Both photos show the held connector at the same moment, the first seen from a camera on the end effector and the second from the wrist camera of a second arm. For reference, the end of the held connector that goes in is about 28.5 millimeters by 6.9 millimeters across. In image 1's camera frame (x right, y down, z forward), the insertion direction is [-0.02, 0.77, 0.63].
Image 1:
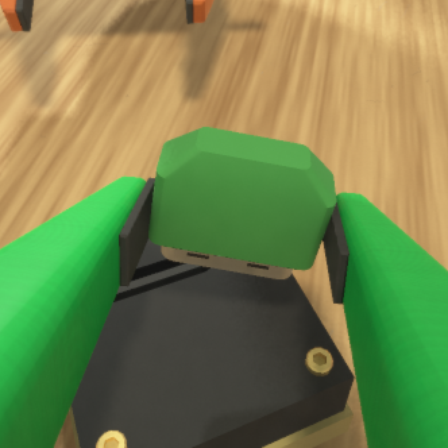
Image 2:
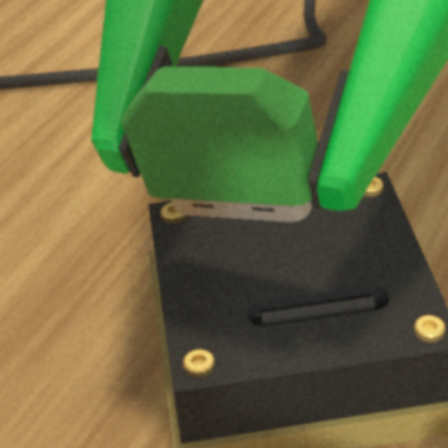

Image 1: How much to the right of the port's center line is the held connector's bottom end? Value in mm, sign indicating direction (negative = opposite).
16.1
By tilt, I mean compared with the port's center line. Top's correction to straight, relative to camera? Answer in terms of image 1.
4° toward the camera.
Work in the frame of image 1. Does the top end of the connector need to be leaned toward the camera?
Yes
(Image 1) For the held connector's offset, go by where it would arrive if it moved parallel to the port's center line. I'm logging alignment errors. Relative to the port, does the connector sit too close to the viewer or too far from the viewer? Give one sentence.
It sits too close to the viewer.
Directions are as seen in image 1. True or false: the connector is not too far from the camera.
True
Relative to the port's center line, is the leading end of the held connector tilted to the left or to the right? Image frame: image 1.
left
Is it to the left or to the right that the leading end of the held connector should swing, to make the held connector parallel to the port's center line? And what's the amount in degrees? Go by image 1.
right, 9°
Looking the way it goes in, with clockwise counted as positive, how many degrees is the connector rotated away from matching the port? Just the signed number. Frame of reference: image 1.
+28
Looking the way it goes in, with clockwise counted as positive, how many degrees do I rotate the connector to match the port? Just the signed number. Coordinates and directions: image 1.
-28
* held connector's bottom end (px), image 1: (226, 258)
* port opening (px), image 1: (156, 274)
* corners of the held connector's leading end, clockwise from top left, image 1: (164, 235), (291, 257), (291, 282), (158, 259)
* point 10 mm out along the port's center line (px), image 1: (153, 248)
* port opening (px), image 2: (318, 305)
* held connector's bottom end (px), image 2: (241, 207)
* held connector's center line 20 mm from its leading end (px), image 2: (218, 126)
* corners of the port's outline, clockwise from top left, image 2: (245, 303), (383, 283), (392, 308), (250, 328)
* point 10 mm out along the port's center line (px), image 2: (318, 268)
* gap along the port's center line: 16.7 mm
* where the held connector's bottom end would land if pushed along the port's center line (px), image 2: (245, 269)
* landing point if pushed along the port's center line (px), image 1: (225, 303)
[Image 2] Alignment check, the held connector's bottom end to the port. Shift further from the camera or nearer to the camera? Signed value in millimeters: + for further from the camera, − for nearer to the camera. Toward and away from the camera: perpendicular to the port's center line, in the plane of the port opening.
-11.4
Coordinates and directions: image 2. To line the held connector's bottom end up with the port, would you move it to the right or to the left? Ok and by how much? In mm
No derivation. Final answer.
right, 14.6 mm
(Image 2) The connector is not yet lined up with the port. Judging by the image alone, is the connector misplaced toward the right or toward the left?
Toward the left
